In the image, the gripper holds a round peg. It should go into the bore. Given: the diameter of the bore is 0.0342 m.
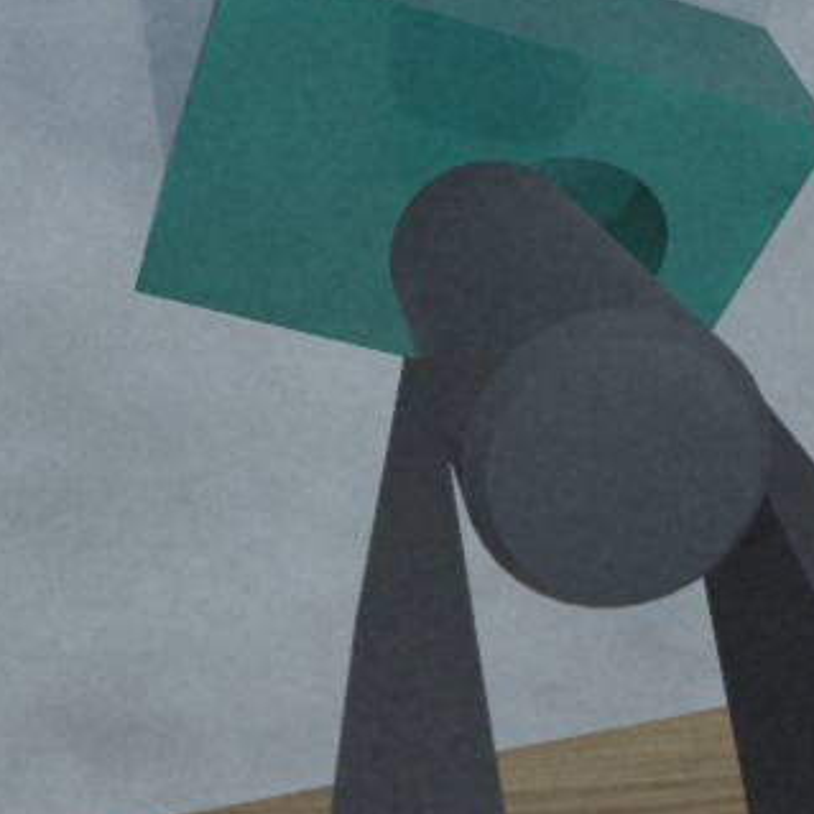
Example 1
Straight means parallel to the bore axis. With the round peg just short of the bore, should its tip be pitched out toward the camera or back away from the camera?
Out toward the camera
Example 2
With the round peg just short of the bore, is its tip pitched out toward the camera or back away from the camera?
Back away from the camera
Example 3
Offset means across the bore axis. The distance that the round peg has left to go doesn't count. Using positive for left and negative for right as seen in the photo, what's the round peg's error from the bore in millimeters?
+11.4 mm
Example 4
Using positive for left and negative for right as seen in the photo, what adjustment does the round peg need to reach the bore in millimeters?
-11.4 mm
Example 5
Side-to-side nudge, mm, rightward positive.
11.4 mm
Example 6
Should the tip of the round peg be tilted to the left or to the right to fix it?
The tip should be tilted to the right.
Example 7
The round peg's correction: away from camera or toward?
Away from the camera.
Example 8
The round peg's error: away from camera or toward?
Toward the camera.
